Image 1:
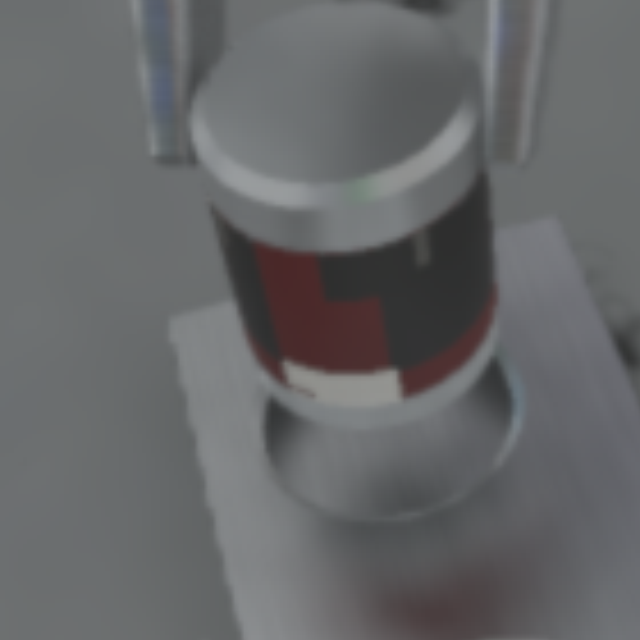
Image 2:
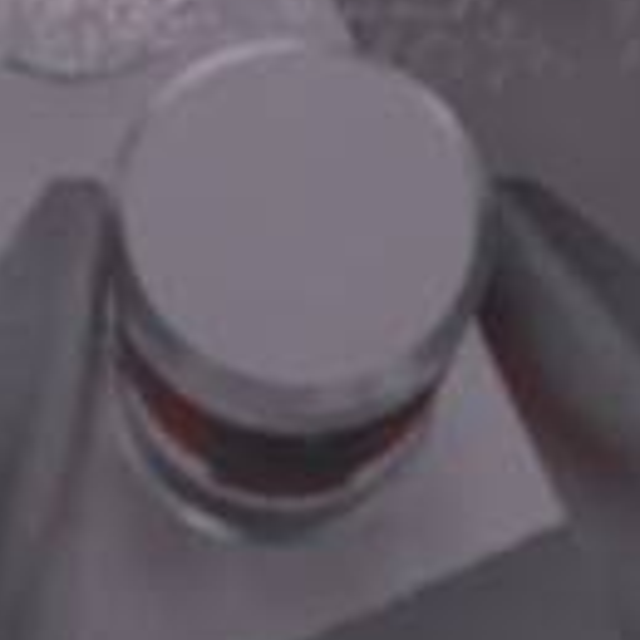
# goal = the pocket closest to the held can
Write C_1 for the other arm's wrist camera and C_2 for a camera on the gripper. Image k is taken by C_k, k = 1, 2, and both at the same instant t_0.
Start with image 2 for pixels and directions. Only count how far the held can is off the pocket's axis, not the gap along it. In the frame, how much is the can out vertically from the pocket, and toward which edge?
1 mm, toward the bottom edge
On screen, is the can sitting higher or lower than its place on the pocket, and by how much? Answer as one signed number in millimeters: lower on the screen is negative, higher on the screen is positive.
-1 mm
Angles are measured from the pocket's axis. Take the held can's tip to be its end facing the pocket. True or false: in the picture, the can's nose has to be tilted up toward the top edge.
True
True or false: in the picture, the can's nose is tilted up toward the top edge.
False
